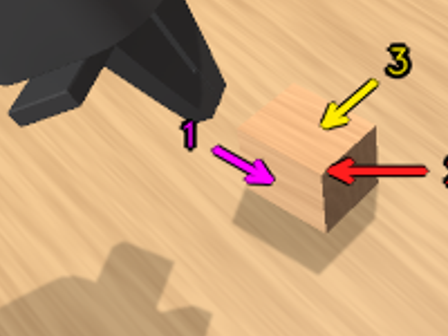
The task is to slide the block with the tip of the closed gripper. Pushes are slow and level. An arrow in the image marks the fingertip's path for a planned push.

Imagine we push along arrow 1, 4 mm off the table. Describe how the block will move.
It slides, and turns counterclockwise by about 20° (seen from above).
